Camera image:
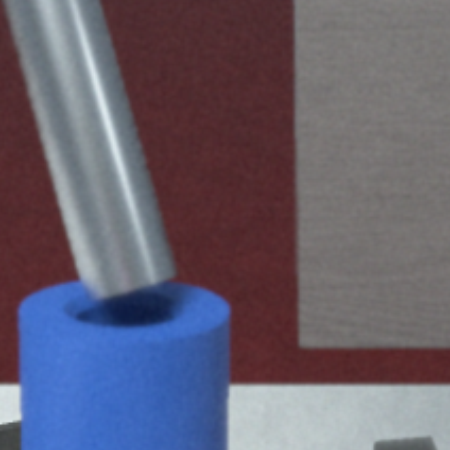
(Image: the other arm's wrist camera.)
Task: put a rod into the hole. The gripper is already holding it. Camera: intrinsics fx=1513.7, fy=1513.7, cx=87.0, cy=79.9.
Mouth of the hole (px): (124, 308)
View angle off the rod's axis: 87°
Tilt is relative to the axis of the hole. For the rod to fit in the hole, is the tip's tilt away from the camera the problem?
No
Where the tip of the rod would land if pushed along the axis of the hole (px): (132, 306)
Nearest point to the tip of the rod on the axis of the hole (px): (124, 289)
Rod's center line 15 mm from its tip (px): (85, 122)
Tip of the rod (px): (132, 287)
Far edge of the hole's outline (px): (124, 293)
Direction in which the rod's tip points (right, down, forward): [0.28, 0.96, -0.09]
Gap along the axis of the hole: 2 mm
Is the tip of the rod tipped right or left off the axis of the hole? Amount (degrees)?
Right, 16°
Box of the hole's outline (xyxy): [74, 293, 173, 324]
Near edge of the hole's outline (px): (124, 324)
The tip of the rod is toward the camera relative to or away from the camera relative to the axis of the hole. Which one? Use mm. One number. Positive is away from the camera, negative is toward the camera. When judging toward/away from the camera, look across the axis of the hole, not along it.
+1
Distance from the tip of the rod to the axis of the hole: 1 mm
